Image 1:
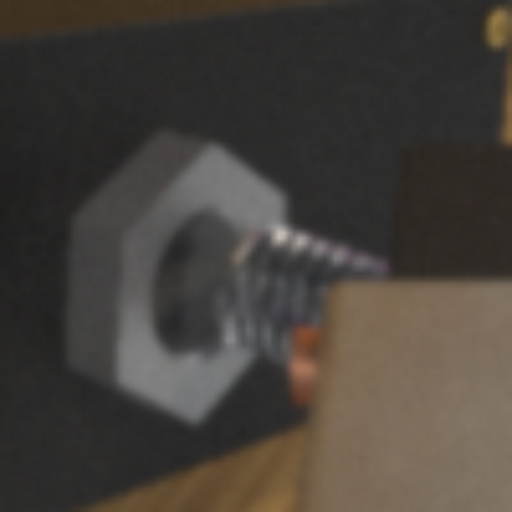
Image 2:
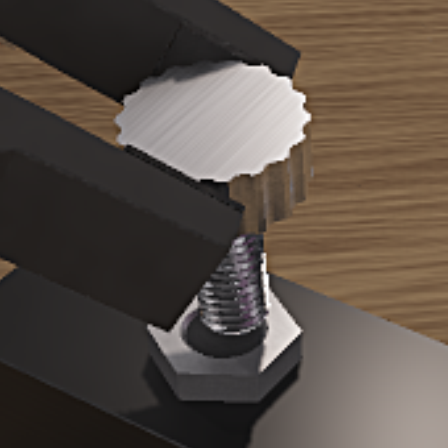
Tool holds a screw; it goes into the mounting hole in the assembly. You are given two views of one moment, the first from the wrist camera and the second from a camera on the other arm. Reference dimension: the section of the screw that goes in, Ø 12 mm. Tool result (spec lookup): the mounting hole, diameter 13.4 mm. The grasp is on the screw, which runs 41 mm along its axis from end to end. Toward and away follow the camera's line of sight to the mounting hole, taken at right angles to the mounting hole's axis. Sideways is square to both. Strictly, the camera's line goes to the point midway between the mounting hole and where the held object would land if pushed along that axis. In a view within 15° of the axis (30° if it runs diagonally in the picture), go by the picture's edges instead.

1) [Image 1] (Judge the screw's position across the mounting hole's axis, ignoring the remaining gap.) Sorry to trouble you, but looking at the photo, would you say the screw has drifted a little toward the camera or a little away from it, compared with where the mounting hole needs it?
away
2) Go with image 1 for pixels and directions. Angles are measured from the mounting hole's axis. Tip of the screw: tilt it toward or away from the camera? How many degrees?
Away, 4°
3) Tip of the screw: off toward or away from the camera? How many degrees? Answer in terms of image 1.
Toward, 4°
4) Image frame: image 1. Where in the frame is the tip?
(254, 283)
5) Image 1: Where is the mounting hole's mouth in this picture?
(204, 286)
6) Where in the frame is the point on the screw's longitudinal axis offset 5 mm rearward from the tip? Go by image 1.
(300, 301)
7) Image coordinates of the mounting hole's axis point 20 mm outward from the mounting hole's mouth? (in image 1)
(390, 337)
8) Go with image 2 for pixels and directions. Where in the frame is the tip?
(234, 310)
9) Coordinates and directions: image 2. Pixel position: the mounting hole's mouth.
(224, 329)
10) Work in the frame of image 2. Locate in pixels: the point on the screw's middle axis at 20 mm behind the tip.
(224, 224)
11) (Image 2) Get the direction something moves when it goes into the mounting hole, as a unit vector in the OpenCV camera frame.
[-0.03, 0.76, 0.65]
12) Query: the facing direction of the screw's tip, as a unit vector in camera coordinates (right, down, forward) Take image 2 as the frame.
[0.00, 0.68, 0.73]
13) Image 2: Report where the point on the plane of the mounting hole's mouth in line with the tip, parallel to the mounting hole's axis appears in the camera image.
(235, 329)
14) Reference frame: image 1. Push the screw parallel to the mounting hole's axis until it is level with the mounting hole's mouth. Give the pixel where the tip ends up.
(217, 273)
